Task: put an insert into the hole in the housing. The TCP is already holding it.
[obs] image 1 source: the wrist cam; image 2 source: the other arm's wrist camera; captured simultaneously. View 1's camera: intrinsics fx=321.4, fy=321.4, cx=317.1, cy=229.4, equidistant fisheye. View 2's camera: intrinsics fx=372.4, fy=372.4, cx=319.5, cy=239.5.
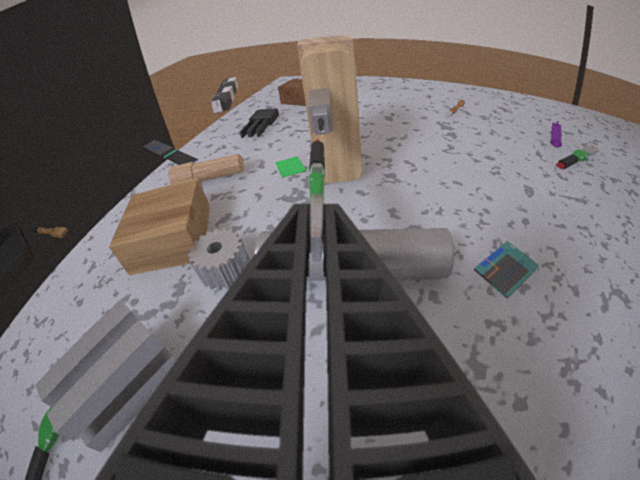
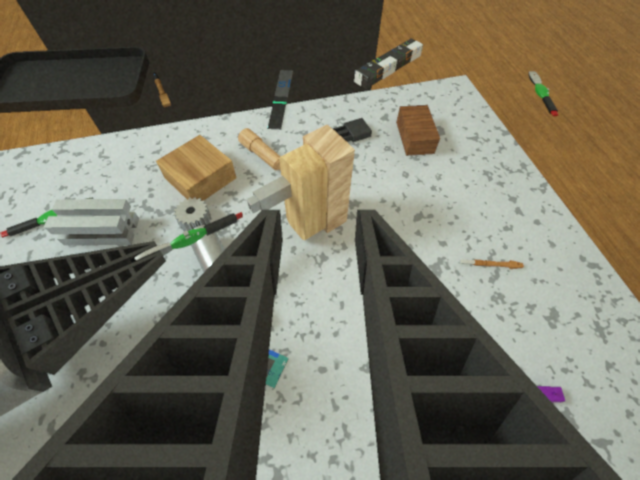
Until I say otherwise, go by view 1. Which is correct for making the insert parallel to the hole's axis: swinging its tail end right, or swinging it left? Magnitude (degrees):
0°

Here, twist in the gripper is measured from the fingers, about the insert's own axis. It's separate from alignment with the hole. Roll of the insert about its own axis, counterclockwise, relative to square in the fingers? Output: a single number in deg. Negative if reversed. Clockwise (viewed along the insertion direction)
0

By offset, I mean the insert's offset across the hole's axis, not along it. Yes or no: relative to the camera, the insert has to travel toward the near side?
Yes

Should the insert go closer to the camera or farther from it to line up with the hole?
Closer

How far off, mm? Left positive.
2.1 mm

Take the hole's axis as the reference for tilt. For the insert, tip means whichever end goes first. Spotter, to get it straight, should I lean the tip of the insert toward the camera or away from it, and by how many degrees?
Toward the camera, 8°

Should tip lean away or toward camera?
toward

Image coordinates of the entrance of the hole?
x=321, y=124

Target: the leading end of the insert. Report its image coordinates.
x=317, y=145

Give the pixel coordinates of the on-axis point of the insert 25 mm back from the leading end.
x=317, y=165

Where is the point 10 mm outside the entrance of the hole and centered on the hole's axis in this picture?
x=321, y=133

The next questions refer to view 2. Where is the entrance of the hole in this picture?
x=249, y=206

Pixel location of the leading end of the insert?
x=242, y=214

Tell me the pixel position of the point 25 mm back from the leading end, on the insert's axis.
x=213, y=227

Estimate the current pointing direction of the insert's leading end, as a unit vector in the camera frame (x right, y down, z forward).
[0.79, -0.42, 0.44]

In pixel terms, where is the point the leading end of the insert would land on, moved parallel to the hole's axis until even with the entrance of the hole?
x=249, y=210

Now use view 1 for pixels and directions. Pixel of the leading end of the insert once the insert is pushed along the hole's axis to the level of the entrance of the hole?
x=317, y=139

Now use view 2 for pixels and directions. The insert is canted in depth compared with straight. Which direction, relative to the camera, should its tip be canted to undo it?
Toward the camera

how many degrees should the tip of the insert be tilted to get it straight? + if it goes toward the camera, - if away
+7°

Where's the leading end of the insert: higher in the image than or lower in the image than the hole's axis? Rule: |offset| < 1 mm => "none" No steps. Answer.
lower

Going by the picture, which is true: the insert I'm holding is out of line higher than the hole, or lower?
lower
